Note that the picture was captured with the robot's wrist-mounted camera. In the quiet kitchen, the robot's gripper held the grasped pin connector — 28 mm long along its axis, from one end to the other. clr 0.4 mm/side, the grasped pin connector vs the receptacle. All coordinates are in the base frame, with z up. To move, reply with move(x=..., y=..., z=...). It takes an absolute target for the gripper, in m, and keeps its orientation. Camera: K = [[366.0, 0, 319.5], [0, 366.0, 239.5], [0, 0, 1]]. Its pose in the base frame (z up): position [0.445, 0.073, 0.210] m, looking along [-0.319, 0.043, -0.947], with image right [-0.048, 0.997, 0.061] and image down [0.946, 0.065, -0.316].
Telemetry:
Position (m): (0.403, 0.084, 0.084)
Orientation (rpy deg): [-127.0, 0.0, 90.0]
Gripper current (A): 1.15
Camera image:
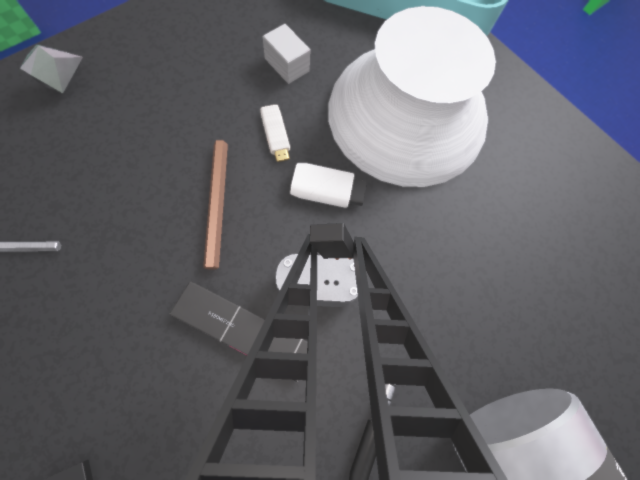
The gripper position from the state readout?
(0.403, 0.084, 0.084)

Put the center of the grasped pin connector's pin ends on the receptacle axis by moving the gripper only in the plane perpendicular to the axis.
move(x=0.402, y=0.084, z=0.084)
